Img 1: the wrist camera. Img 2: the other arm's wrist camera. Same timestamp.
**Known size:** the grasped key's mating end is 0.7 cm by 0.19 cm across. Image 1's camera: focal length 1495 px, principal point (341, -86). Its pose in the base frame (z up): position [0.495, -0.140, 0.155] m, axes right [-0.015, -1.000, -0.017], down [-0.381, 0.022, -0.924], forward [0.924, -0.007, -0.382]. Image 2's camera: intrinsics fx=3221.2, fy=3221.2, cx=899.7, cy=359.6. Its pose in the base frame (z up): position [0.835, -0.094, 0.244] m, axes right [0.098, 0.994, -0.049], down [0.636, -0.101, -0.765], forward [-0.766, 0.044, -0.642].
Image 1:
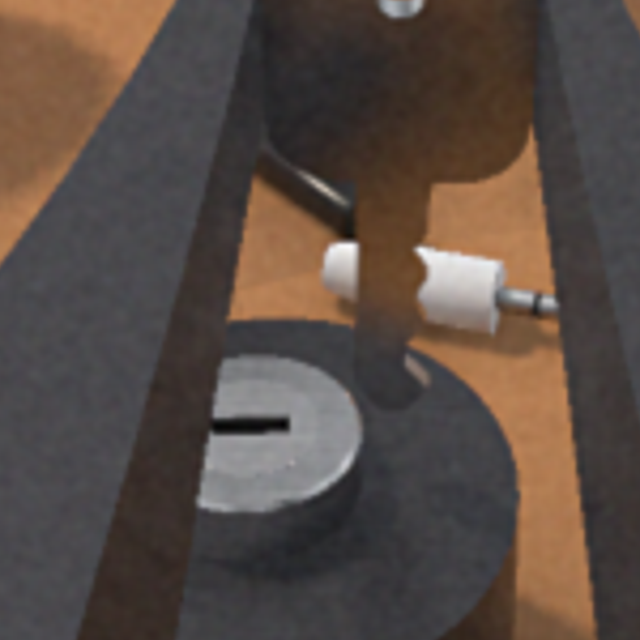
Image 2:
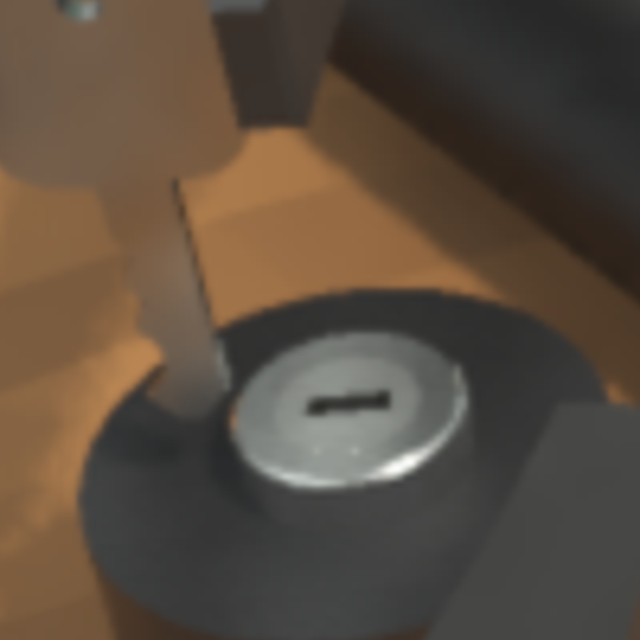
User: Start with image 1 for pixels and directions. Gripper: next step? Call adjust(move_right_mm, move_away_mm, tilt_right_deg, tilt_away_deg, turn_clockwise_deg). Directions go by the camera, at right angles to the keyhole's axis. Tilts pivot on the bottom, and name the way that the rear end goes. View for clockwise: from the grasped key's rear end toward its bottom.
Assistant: adjust(-13.5, -0.6, -1, 2, -3)
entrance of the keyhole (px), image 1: (250, 425)
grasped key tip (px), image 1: (391, 404)
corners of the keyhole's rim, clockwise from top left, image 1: (211, 417), (290, 416), (290, 433), (210, 435)
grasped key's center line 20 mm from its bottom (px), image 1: (395, 231)
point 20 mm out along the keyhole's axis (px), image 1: (241, 249)
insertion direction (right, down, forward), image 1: [0.02, 0.92, 0.38]
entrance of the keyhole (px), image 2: (347, 404)
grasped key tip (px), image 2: (195, 412)
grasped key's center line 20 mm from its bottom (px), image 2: (147, 233)
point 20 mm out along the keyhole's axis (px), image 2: (311, 229)
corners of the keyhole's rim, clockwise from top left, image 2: (306, 399), (389, 391), (389, 408), (305, 417)
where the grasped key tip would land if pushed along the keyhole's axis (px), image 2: (198, 424)
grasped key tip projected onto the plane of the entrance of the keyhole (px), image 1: (391, 416)
